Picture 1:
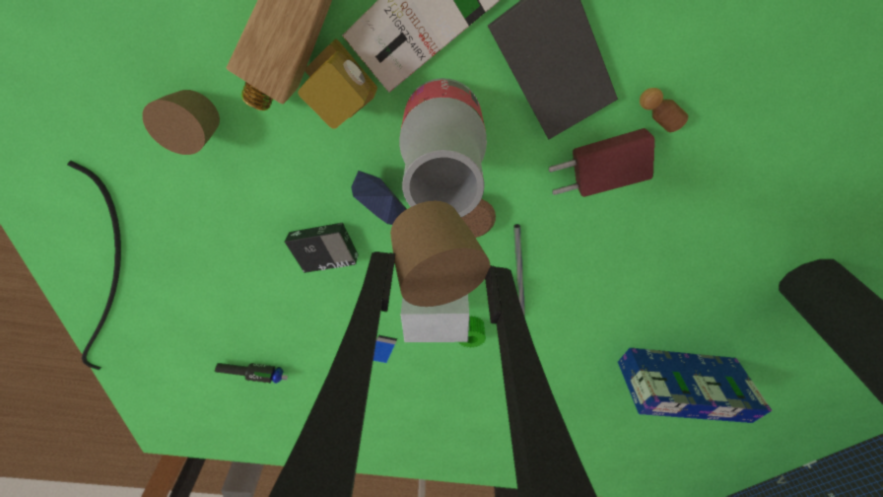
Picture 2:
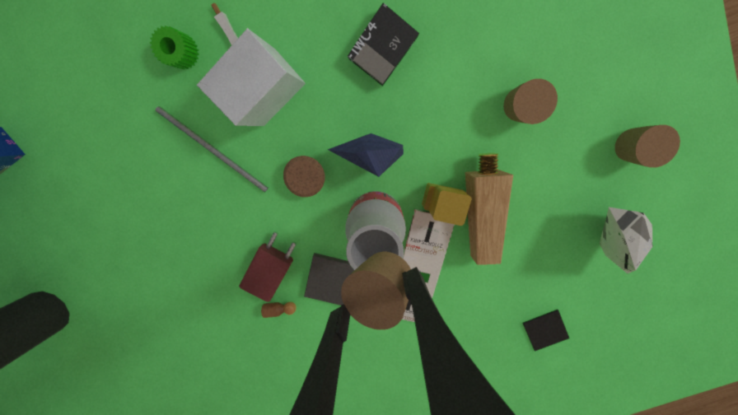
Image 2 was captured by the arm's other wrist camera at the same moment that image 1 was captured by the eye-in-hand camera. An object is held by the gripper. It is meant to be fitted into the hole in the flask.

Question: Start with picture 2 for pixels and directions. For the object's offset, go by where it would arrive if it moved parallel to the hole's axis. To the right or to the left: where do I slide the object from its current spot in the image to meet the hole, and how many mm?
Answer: To the left, 8.0 mm
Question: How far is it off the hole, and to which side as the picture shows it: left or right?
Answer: 8.0 mm to the right
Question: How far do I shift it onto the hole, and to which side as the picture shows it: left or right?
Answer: 8.0 mm to the left
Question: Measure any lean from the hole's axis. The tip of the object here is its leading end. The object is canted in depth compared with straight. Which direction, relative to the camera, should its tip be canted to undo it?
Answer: Away from the camera
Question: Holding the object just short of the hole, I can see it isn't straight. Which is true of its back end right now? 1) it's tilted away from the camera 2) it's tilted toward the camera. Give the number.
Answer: 1
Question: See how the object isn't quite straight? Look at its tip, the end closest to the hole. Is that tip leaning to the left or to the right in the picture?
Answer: Right
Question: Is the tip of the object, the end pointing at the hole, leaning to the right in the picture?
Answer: Yes
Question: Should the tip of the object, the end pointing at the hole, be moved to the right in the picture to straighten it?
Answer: No
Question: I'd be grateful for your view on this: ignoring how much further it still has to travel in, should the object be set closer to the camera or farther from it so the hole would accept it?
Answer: farther
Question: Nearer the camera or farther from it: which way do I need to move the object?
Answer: Farther from it.
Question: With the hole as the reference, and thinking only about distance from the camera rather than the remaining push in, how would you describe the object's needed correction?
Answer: Further from the camera
